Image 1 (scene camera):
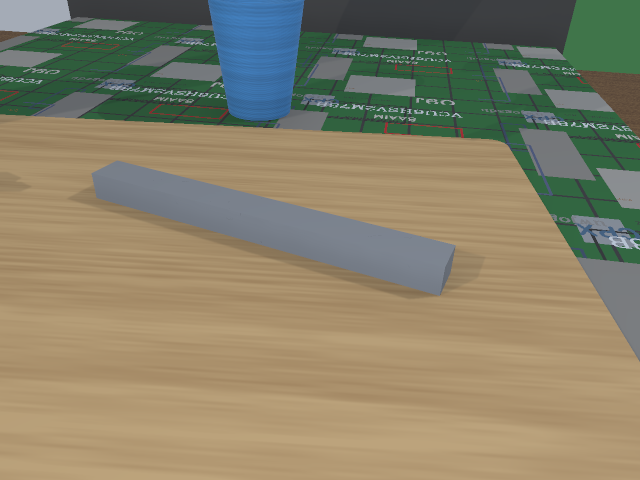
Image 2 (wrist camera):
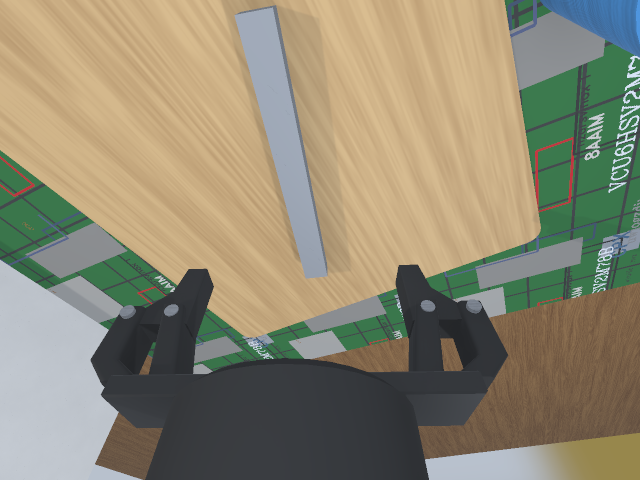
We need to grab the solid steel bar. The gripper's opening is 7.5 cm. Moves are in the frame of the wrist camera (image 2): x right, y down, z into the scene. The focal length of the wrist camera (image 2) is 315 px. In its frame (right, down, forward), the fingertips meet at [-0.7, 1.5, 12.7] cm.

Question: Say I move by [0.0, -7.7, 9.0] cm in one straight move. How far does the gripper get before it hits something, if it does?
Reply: All the way

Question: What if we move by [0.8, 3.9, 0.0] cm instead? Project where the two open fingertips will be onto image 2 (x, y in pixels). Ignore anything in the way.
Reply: [230, 375] and [416, 373]

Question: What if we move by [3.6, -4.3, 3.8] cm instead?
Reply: [303, 187] and [447, 183]
